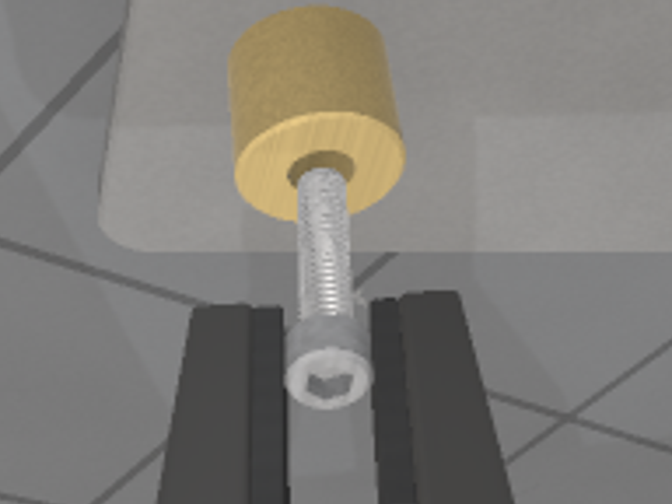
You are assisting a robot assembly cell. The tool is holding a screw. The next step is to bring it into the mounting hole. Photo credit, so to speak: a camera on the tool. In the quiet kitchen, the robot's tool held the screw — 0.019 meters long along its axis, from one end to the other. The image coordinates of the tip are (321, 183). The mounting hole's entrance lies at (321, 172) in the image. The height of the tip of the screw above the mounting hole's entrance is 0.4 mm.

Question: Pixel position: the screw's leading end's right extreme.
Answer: (346, 181)
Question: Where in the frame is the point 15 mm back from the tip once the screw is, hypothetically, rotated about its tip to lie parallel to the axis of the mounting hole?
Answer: (343, 354)
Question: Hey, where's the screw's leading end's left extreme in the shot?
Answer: (297, 186)
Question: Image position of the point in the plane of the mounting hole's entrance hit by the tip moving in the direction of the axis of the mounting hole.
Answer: (321, 179)
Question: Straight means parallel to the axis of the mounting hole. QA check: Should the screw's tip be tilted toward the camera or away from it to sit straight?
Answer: The tip should be tilted 8.4° toward the camera.
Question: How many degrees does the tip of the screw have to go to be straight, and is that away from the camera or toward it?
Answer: 8.4°, toward the camera
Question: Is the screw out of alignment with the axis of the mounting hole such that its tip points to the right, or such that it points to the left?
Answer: right
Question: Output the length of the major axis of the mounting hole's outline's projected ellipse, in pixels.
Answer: 68 px
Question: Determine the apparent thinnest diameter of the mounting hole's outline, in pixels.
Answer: 42 px
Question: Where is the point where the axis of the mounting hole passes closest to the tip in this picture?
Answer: (322, 176)
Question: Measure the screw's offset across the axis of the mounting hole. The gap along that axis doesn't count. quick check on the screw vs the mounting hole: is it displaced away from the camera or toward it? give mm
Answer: away from the camera, 0.9 mm
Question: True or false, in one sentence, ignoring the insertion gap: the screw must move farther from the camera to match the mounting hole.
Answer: False, it must not move farther from the camera.
